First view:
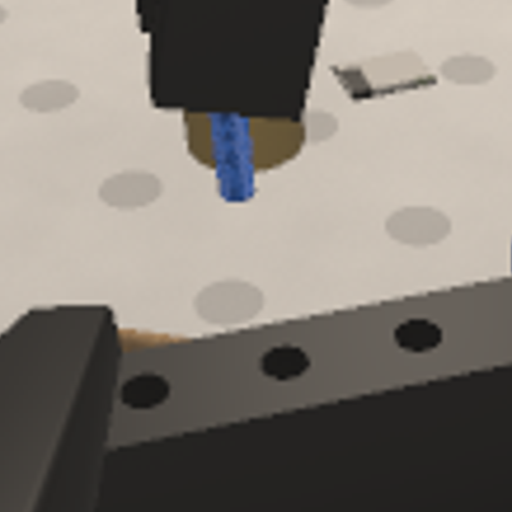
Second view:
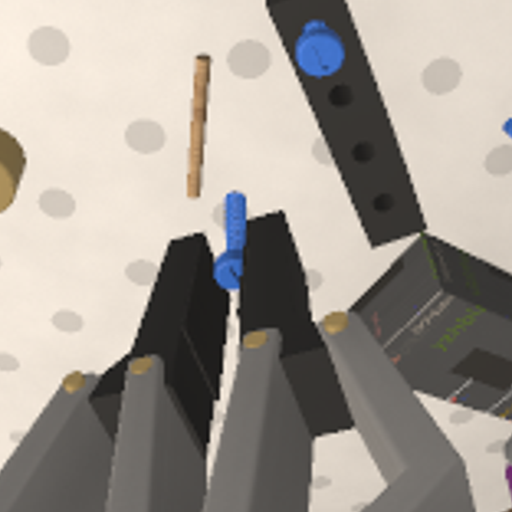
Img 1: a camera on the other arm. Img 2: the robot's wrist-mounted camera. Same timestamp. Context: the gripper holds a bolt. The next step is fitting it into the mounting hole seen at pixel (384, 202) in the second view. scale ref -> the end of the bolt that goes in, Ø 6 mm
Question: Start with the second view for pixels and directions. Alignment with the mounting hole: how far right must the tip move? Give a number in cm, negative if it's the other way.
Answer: +4.26
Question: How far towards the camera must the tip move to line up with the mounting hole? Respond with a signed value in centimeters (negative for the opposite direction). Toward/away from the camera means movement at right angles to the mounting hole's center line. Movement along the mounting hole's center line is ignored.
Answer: -1.23
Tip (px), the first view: (237, 192)
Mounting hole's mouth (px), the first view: (144, 391)
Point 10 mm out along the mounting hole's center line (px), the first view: (134, 338)
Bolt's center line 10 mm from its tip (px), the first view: (231, 140)
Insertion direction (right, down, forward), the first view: [0.00, 0.70, 0.71]
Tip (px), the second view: (235, 198)
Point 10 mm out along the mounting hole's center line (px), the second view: (390, 224)
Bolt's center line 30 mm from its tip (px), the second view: (237, 272)
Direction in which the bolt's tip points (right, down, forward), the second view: [-0.07, -0.57, 0.82]
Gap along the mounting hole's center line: 0.25 cm
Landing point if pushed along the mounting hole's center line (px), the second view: (235, 193)
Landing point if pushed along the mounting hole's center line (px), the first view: (238, 205)
